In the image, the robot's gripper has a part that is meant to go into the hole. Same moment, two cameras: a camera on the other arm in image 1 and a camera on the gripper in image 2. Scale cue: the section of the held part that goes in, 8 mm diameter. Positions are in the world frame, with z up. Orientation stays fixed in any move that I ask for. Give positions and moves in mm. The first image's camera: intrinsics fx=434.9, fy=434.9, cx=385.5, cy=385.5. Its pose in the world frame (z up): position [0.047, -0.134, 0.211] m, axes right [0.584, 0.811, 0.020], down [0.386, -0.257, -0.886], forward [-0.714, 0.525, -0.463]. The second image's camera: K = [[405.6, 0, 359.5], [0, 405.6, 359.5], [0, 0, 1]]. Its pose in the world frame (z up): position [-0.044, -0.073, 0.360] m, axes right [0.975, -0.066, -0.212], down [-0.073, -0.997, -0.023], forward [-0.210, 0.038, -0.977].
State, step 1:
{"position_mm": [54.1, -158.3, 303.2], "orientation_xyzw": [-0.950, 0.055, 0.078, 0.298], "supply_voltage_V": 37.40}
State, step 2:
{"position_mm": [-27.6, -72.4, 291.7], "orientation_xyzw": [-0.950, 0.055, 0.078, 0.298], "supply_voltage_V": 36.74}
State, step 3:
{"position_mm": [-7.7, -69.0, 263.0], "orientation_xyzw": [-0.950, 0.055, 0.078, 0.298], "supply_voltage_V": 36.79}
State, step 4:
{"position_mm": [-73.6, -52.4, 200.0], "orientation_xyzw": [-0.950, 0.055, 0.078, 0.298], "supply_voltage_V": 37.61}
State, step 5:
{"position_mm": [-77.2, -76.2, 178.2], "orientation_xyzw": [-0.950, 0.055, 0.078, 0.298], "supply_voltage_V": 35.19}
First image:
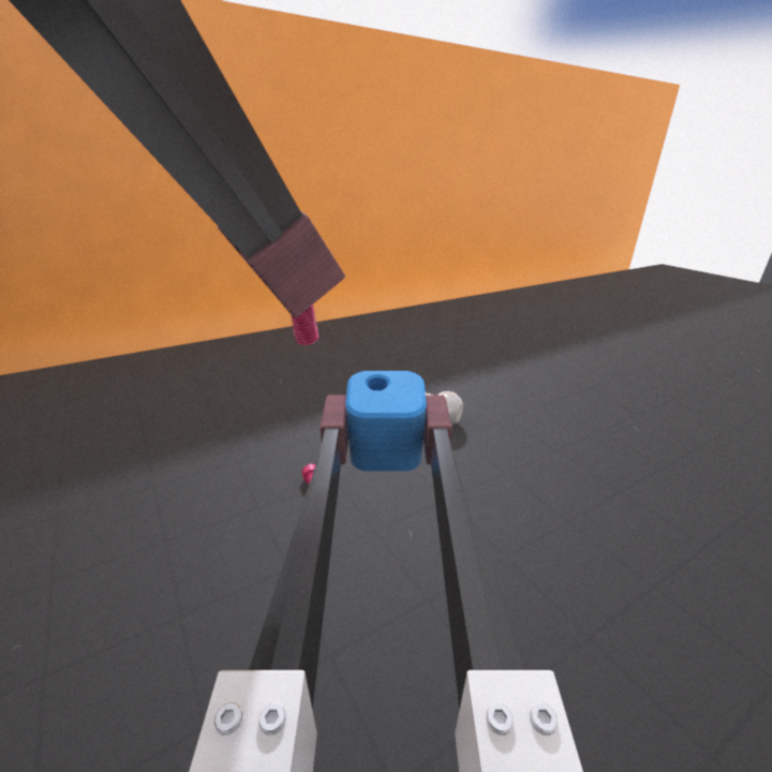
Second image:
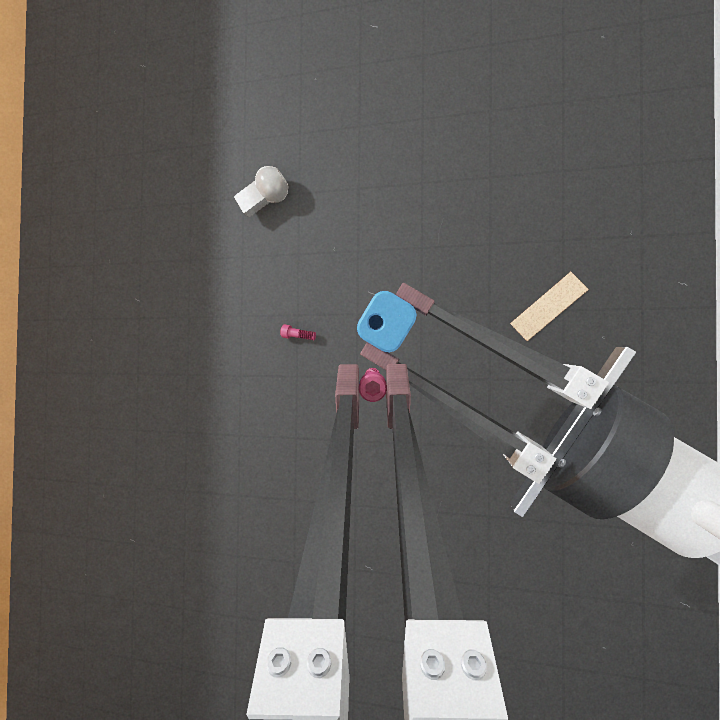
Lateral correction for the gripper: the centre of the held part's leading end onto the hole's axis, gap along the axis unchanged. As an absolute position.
[-72.8, -50.5, 181.3]
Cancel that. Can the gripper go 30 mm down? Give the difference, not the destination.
[0.0, 0.0, -30.0]
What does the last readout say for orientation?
[-0.950, 0.055, 0.078, 0.298]
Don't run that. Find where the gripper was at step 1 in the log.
[54.1, -158.3, 303.2]
